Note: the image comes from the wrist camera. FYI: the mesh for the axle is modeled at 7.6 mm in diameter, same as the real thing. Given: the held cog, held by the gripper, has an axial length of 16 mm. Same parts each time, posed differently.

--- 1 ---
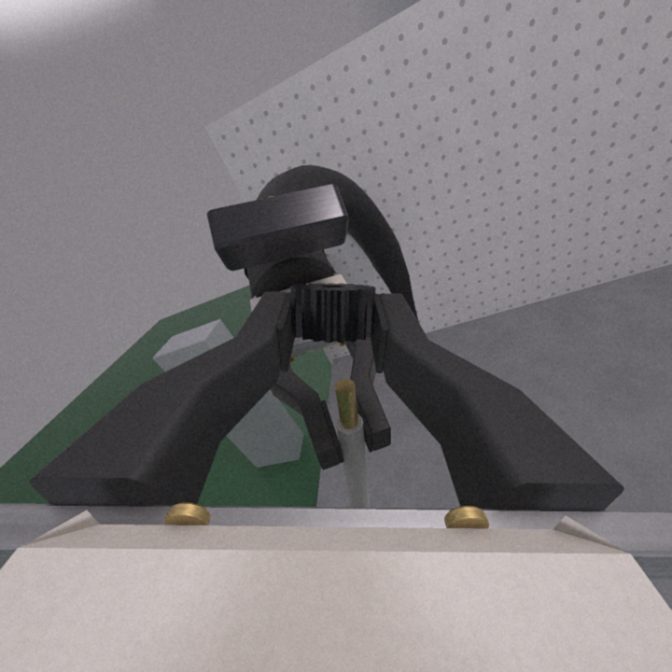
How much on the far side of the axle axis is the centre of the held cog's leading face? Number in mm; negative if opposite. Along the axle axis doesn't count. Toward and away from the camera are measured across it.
4.4
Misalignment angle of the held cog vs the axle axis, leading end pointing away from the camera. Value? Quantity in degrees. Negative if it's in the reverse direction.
-20
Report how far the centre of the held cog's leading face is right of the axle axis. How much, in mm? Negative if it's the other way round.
-1.9
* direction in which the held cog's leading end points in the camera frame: [-0.01, 0.97, 0.26]

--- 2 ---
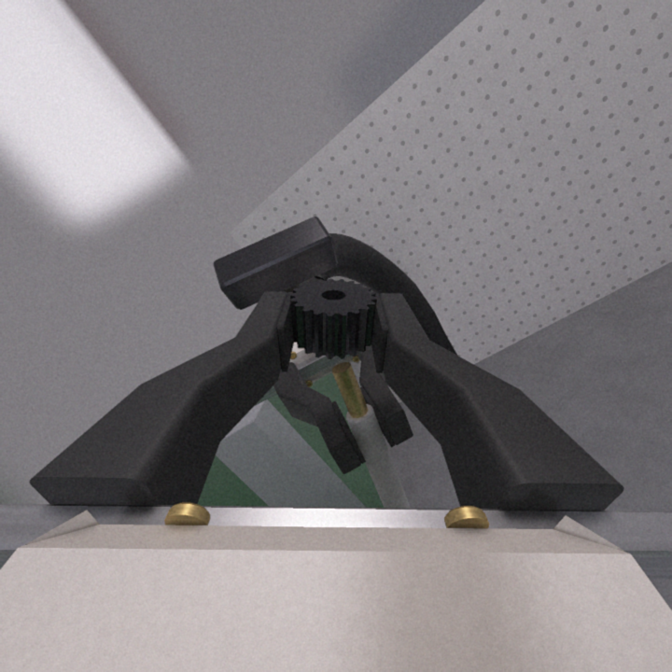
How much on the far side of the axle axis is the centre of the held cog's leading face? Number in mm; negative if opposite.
-0.5
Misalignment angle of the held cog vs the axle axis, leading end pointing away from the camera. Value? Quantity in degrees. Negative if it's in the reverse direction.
16
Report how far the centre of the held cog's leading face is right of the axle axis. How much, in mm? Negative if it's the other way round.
1.5
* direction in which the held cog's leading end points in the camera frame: [-0.02, 0.84, 0.55]

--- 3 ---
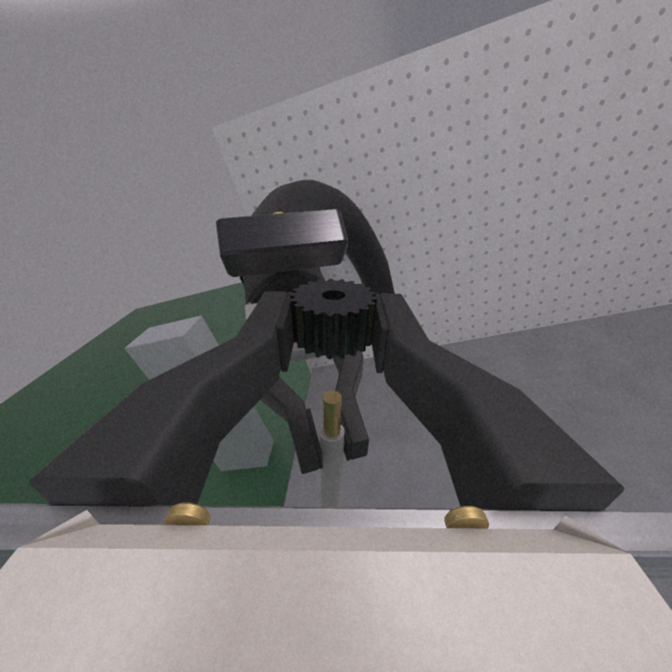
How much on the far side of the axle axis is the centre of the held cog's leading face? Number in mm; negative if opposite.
0.0
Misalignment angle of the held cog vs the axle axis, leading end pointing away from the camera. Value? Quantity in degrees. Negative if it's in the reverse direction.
0
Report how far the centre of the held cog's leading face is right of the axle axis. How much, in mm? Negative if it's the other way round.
0.0
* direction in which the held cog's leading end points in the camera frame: [-0.02, 0.84, 0.55]

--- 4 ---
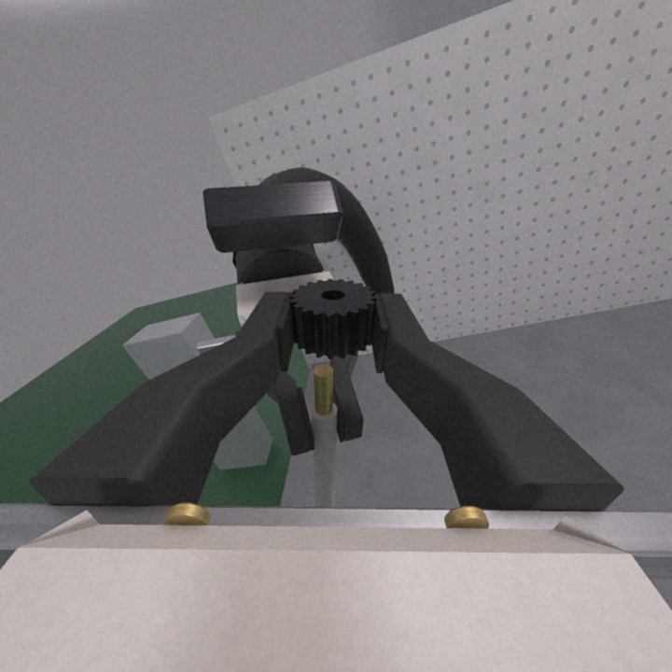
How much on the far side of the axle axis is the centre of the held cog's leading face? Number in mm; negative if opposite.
0.2
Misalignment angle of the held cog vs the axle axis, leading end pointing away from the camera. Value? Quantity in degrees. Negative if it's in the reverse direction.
0
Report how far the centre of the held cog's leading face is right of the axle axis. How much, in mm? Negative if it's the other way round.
3.7
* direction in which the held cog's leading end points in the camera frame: [0.01, 0.84, 0.55]

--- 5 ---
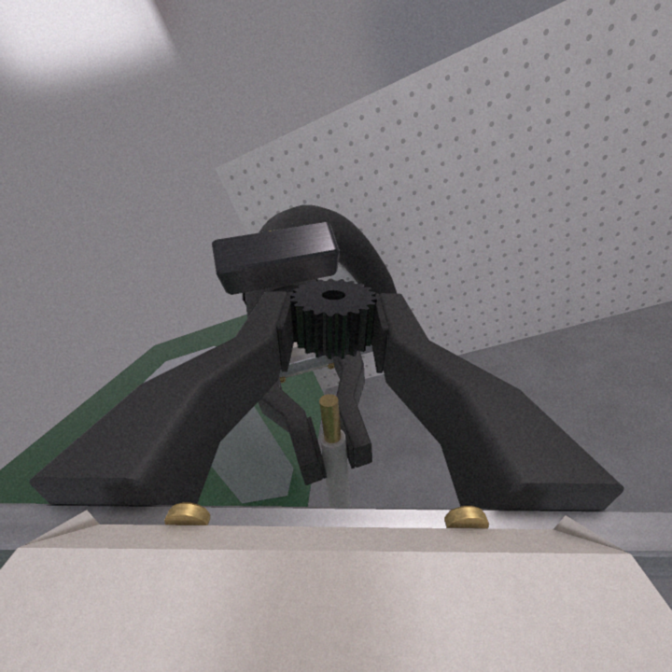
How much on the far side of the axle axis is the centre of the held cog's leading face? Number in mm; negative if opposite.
-0.8
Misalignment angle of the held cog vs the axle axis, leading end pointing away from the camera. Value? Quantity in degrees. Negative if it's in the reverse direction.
5
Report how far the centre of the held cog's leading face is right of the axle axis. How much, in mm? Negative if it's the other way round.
4.0
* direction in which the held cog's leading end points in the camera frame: [-0.02, 0.84, 0.55]

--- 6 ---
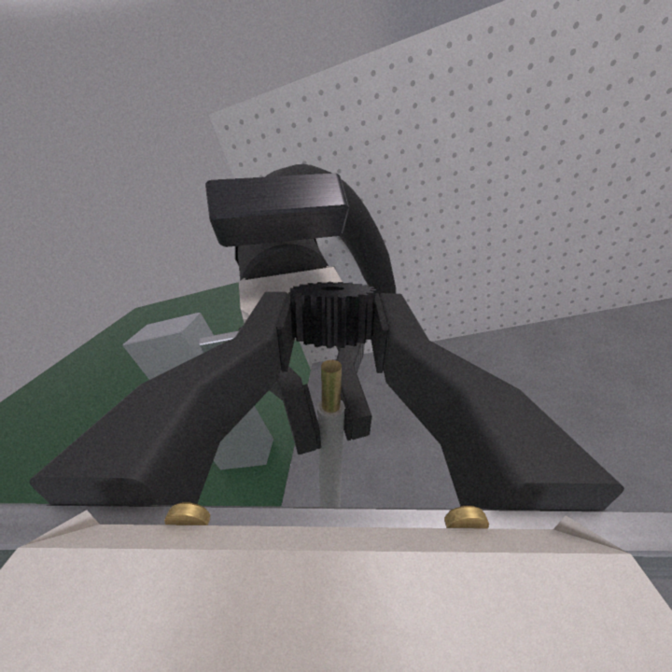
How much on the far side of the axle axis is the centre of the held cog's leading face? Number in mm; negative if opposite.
1.4
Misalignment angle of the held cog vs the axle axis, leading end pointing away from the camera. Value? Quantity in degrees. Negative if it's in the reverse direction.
-13
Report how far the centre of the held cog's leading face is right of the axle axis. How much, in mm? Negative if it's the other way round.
0.3
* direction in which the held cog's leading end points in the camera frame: [0.00, 0.94, 0.35]

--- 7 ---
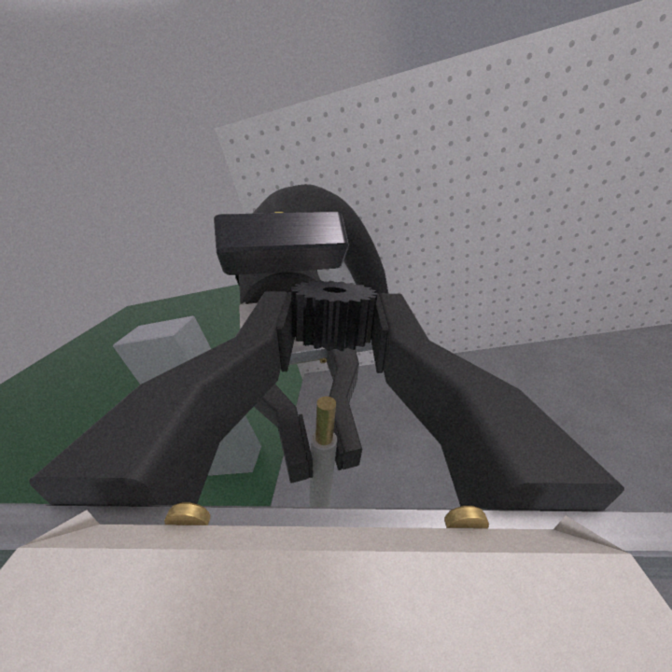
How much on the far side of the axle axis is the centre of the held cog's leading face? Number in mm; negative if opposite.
3.3
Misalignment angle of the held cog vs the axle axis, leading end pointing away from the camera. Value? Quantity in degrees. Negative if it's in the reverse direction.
-9
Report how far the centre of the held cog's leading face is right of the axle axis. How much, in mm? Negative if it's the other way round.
0.2
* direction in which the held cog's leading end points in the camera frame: [-0.06, 0.92, 0.39]

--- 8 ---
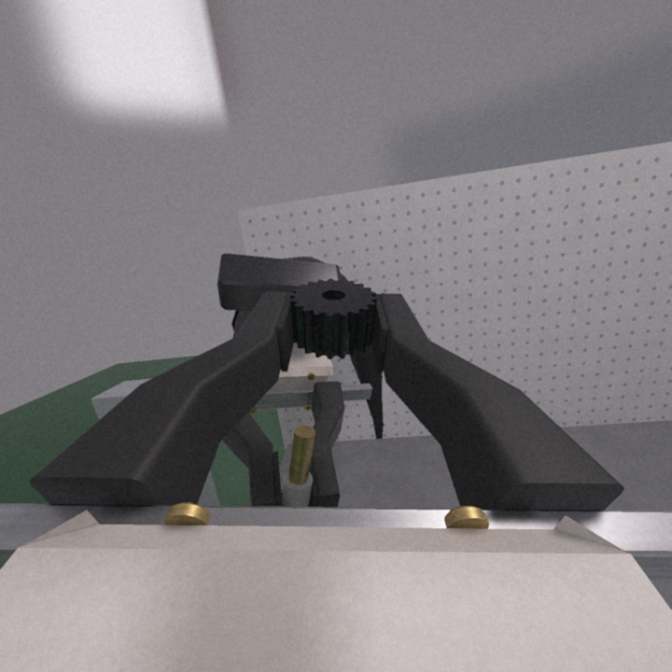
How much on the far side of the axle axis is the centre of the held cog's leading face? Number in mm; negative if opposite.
7.0
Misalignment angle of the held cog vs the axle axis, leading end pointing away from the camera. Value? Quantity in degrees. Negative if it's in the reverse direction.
17
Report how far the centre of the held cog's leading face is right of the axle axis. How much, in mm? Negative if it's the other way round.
4.8
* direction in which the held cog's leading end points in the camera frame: [-0.02, 0.84, 0.55]
